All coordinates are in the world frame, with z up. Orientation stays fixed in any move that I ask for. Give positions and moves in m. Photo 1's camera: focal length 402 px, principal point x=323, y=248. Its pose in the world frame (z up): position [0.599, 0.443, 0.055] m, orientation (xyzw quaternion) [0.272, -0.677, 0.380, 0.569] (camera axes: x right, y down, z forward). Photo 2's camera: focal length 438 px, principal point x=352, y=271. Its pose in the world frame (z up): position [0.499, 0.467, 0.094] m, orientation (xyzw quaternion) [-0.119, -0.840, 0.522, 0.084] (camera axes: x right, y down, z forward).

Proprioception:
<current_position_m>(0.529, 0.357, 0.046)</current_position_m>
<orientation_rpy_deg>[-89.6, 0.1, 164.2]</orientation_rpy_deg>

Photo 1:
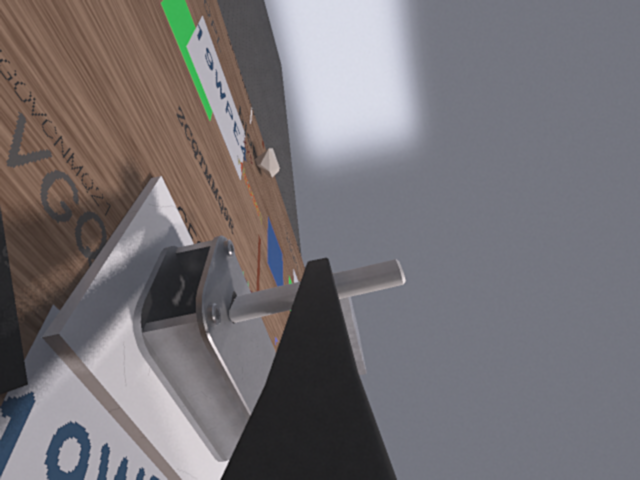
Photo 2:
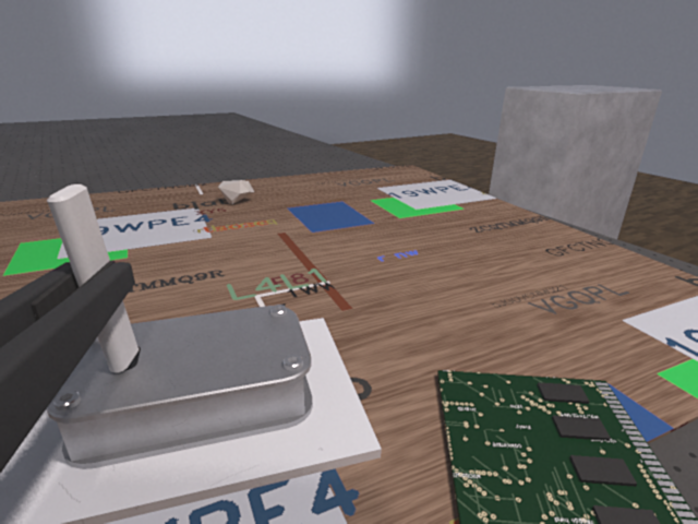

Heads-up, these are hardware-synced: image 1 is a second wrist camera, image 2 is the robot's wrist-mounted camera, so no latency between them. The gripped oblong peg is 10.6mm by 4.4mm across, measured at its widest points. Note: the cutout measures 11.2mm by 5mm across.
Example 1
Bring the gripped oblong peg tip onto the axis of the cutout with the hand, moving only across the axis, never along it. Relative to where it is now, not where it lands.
(-0.001, -0.002, 0.000)
